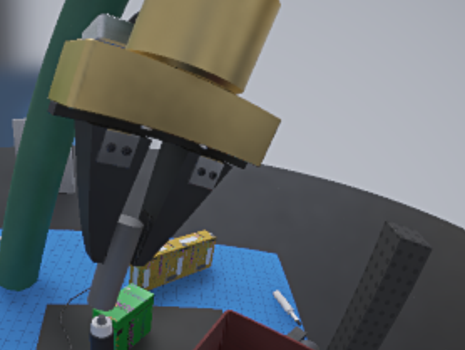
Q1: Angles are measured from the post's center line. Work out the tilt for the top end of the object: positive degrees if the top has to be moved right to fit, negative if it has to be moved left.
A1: -16°
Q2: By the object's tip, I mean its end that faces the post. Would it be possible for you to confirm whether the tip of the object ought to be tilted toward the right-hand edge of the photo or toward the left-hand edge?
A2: It ought to be tilted toward the right-hand edge.
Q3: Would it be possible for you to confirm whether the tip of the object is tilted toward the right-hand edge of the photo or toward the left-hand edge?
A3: It is tilted toward the left-hand edge.
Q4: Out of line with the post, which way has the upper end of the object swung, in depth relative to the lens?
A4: Away from the lens
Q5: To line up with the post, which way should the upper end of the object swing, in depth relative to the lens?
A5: Toward the lens
